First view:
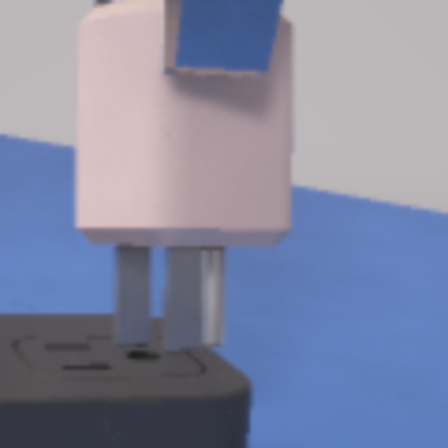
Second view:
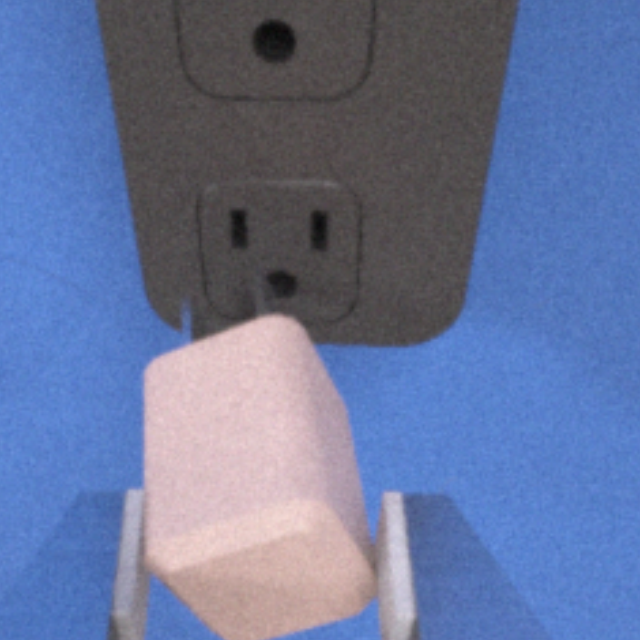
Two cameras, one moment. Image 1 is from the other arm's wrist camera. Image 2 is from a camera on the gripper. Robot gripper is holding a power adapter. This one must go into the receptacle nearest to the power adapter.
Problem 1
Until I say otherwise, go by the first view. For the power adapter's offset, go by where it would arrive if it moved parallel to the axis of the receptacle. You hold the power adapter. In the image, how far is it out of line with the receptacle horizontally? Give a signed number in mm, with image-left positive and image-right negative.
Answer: -11.7 mm
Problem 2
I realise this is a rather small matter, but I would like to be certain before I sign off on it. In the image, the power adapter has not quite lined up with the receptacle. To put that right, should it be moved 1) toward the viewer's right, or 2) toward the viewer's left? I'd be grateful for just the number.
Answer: 2
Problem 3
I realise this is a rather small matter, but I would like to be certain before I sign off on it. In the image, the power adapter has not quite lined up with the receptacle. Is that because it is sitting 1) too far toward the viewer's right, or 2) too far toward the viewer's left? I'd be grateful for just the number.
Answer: 1
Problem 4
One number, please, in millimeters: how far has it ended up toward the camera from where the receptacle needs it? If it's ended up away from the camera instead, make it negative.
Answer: +3.3 mm
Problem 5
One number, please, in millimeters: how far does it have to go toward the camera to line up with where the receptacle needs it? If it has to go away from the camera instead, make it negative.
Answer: -3.3 mm
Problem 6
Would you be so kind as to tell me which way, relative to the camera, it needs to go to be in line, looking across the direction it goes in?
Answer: Away from the camera
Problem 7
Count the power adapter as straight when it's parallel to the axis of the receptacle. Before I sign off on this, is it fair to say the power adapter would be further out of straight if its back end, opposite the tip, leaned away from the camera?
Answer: Yes
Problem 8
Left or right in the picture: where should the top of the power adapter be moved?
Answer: Right
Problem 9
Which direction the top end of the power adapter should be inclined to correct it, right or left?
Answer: It should be inclined to the right.
